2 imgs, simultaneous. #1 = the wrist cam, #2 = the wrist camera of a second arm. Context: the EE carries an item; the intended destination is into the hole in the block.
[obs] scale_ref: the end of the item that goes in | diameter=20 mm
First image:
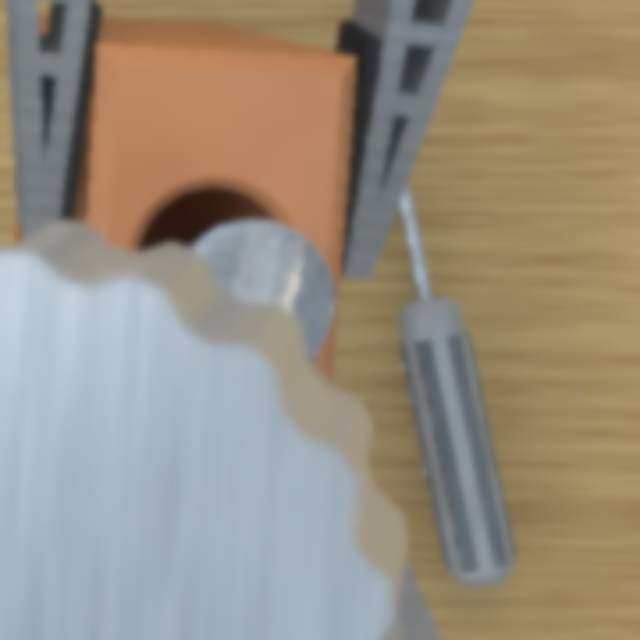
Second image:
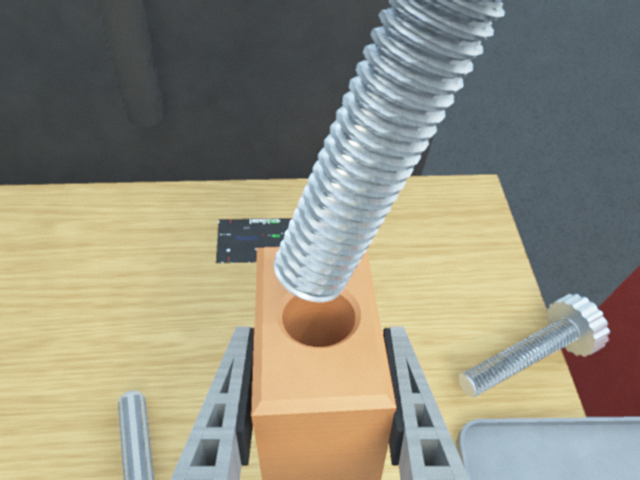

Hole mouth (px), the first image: (214, 265)
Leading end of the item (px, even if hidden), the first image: (257, 295)
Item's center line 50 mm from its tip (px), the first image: (192, 384)
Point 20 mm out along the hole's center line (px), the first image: (246, 294)
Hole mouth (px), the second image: (318, 313)
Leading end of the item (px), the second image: (308, 274)
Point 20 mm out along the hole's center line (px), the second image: (319, 262)
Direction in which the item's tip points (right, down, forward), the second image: [-0.35, 0.70, 0.62]
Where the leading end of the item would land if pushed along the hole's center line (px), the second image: (309, 310)
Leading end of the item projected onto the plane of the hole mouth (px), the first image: (233, 273)
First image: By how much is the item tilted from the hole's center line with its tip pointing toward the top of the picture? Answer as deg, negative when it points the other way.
-0.7
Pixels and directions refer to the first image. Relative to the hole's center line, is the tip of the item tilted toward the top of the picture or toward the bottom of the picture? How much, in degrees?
Down, 0.7 degrees
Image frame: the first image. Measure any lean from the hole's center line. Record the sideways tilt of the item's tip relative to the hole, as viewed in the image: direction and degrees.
Right, 20.0°
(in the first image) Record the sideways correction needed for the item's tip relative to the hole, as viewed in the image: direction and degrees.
Left, 20.0°
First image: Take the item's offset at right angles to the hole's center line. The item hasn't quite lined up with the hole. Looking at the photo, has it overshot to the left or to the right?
It has overshot to the right.
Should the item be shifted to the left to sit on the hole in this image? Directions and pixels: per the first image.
Yes
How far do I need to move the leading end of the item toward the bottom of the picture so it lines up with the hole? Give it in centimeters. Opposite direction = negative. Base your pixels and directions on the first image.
-0.12
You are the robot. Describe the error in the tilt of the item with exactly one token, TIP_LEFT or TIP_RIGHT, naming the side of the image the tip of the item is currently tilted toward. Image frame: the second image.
TIP_LEFT
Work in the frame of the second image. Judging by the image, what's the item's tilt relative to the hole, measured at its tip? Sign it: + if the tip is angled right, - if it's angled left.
-19.9°
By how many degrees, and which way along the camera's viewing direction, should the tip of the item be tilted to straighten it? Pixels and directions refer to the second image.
1.6° away from the camera
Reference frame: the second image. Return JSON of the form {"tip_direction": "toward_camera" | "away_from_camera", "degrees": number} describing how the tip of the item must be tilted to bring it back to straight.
{"tip_direction": "away_from_camera", "degrees": 1.6}
